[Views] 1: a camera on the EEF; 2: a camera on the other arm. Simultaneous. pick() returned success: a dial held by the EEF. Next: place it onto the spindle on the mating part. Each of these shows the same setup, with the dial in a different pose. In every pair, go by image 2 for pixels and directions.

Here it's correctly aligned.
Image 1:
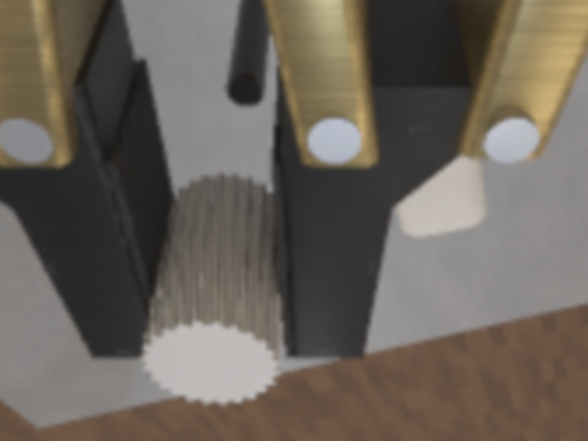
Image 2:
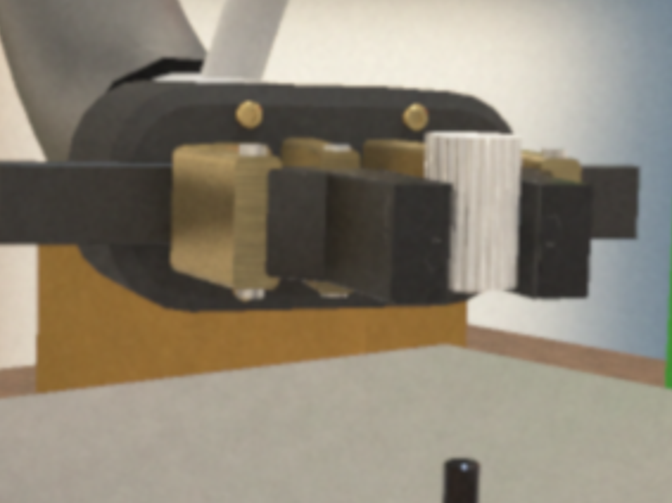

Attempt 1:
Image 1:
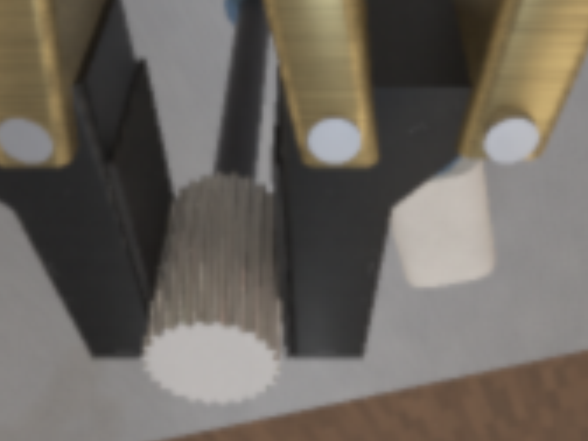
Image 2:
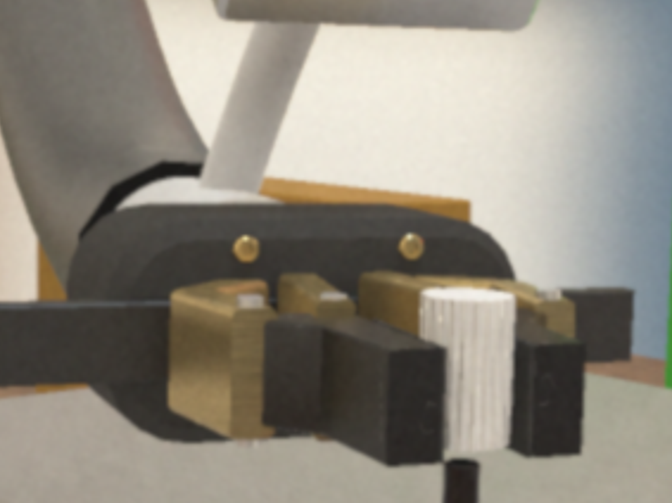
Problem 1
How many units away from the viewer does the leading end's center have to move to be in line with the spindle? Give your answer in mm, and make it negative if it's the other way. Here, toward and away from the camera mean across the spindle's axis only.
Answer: 0
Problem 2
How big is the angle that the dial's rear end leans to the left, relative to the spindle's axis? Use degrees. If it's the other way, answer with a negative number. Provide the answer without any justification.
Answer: 0

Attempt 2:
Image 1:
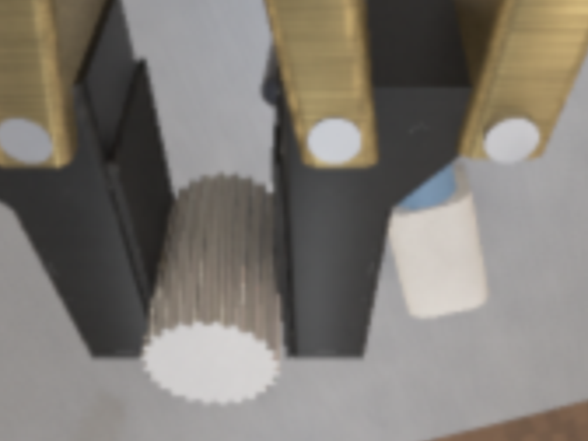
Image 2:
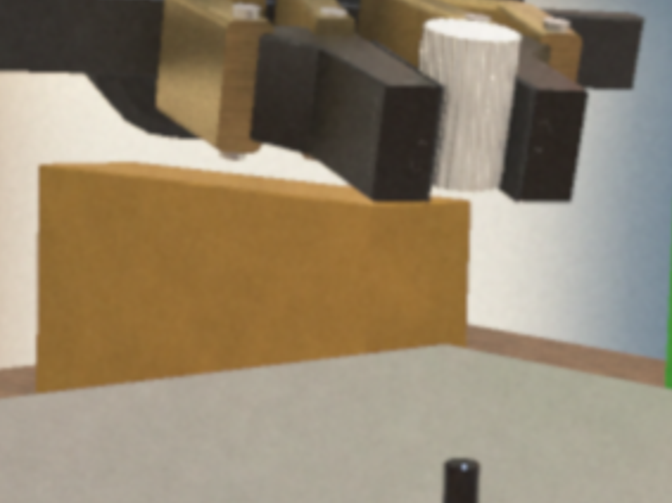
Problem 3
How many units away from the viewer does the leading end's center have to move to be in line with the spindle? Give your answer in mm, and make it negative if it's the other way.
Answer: +1
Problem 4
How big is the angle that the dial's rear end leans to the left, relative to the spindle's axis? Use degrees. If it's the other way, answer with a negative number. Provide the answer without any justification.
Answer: -6

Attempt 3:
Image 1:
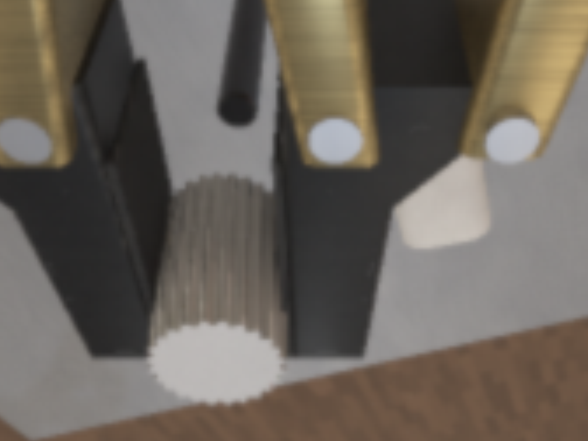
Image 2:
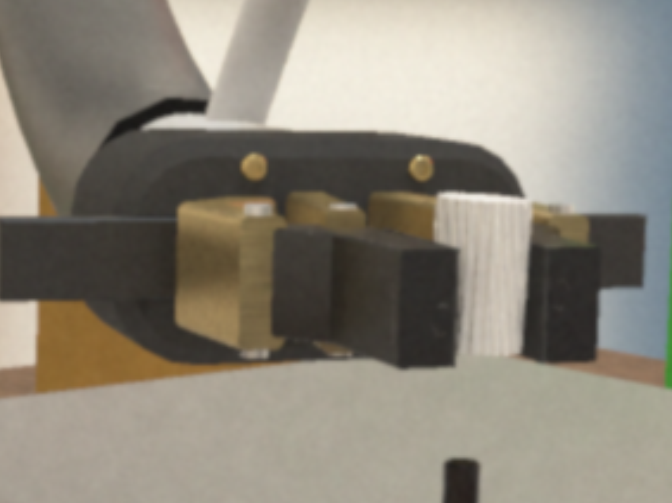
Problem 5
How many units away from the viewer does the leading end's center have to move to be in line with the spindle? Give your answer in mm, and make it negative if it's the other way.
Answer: +3
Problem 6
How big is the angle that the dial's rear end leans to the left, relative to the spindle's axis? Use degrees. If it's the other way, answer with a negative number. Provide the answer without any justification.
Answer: -2
